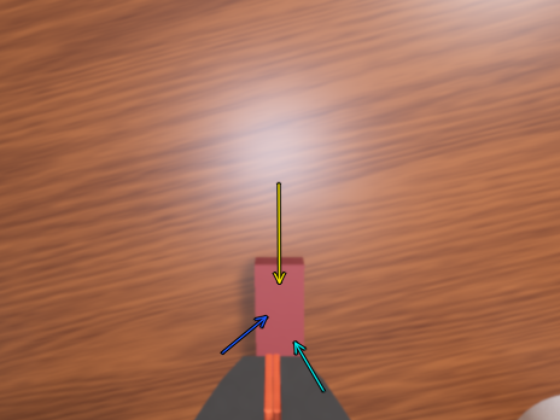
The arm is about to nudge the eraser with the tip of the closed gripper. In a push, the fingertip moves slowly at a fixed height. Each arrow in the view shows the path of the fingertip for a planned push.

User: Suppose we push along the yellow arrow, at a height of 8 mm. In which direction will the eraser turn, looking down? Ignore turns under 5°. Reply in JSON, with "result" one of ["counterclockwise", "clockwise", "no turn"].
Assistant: {"result": "no turn"}
